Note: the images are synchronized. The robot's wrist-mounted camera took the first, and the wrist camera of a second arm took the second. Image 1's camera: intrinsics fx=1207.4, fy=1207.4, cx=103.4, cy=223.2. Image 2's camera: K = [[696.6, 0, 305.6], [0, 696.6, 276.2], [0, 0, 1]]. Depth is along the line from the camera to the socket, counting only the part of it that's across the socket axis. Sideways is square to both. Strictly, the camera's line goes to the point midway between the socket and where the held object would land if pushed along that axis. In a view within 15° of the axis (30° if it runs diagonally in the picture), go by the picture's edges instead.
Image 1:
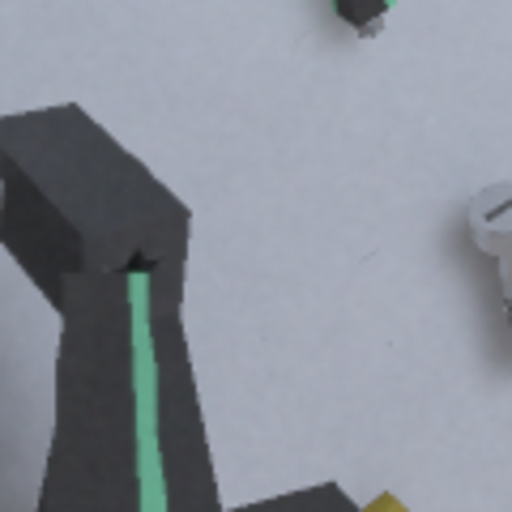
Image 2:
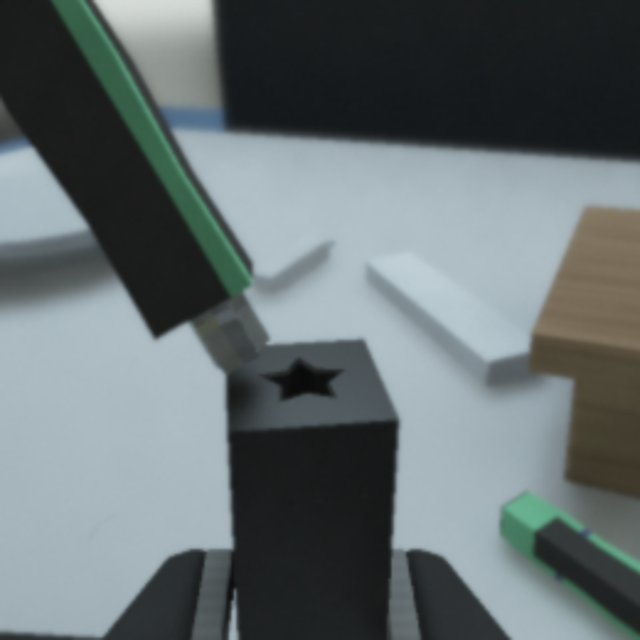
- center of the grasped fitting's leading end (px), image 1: (104, 289)
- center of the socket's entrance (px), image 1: (135, 276)
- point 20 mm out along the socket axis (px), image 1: (255, 406)
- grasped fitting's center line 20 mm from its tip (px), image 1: (104, 402)
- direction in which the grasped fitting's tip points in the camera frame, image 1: [0.00, -0.37, 0.93]
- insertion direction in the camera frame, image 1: [-0.47, -0.49, 0.73]
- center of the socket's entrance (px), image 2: (303, 379)
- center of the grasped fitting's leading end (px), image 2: (244, 357)
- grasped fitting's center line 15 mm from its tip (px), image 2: (129, 172)
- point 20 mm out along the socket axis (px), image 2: (302, 92)
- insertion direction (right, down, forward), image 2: [0.00, 0.93, 0.38]
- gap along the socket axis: 1.6 mm
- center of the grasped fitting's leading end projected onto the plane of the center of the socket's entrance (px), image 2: (244, 377)
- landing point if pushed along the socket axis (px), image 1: (96, 279)
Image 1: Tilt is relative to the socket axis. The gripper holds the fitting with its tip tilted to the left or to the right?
The tip is tilted to the right.
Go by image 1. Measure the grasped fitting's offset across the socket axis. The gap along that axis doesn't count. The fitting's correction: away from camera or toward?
Away from the camera.
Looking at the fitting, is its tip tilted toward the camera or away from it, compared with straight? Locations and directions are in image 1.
away
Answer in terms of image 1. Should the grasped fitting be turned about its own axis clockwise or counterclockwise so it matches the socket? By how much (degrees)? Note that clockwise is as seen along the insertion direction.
1° counterclockwise
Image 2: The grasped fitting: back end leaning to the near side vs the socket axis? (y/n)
no
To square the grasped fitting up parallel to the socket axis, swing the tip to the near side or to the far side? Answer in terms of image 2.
far side
